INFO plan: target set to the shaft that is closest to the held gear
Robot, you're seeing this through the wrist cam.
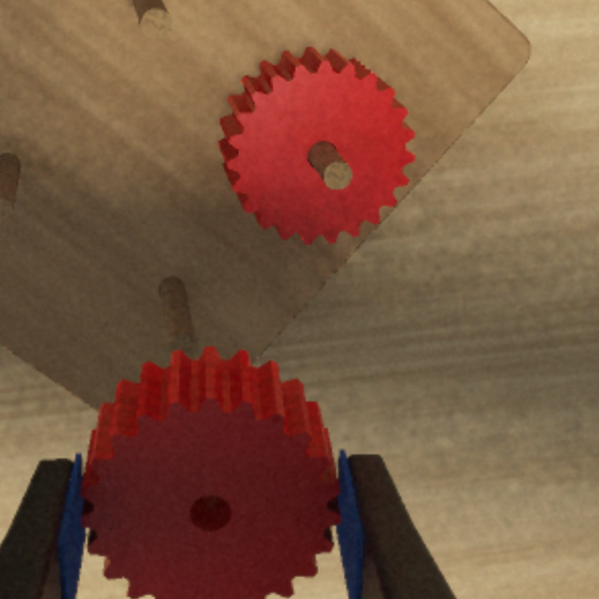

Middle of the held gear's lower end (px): [210, 453]
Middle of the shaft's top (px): [183, 347]
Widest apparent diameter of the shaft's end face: 29 px
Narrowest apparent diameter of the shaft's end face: 26 px
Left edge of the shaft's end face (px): [169, 350]
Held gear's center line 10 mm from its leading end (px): [210, 495]
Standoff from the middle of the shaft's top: 36.1 mm
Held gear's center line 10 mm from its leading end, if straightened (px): [218, 493]
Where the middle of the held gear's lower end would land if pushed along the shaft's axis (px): [186, 344]

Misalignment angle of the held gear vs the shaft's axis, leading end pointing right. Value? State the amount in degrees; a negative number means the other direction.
+7

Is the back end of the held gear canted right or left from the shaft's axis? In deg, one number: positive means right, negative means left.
-7

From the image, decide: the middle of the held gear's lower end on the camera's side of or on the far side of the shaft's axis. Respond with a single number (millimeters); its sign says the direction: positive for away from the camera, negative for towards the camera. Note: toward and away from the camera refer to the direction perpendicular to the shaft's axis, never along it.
-0.5
